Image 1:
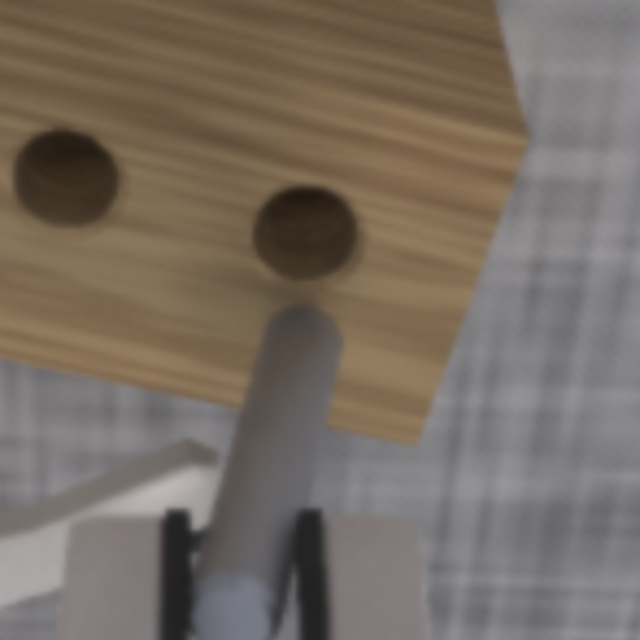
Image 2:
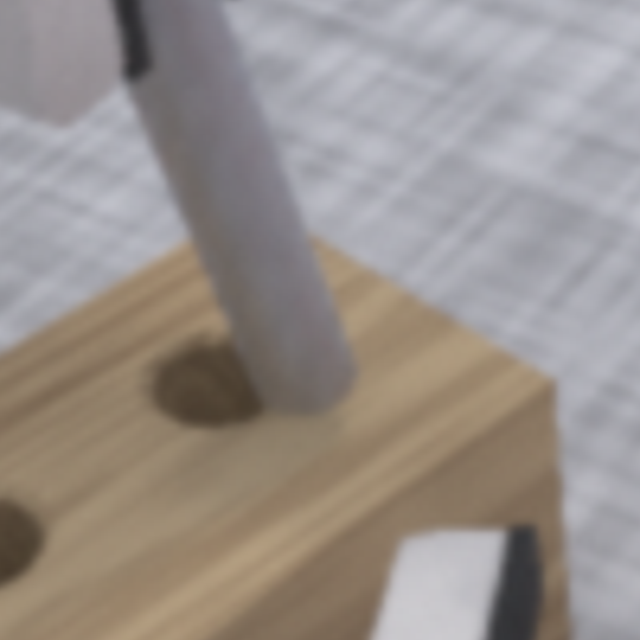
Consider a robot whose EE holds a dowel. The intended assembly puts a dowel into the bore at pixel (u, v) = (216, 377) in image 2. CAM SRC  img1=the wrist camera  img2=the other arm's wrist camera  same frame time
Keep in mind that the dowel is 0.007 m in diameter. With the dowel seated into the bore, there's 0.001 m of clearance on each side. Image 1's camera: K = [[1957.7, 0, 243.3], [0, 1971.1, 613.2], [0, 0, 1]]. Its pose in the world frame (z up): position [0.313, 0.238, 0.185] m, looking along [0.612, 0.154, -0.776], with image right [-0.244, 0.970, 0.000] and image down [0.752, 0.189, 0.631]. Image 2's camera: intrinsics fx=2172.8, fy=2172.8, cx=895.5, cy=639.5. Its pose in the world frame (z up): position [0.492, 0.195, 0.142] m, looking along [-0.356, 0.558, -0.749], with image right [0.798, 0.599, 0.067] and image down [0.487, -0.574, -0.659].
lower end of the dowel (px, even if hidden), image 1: (304, 337)
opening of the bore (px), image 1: (305, 238)
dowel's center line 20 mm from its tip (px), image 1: (273, 455)
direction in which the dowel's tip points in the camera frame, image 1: [0.14, -0.57, 0.81]
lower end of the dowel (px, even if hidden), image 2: (310, 386)
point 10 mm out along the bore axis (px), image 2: (191, 266)
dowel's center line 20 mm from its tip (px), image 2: (223, 168)
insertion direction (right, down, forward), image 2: [-0.07, 0.66, 0.75]
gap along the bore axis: 2.5 mm
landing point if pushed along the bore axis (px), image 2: (314, 413)
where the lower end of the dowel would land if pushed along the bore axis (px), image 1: (303, 322)
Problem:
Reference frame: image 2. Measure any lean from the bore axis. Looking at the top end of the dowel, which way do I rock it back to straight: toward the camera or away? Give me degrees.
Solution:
Away from the camera, 4°
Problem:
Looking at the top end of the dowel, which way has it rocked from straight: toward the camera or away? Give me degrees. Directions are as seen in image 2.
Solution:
Toward the camera, 4°
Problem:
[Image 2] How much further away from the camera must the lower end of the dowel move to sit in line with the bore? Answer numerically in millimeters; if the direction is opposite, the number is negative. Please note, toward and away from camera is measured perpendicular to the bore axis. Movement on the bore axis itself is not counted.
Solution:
5.3
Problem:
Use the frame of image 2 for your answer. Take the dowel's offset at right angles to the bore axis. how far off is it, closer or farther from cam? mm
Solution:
closer, 5.3 mm
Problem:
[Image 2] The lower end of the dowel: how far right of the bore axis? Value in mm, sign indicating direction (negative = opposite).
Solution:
6.1
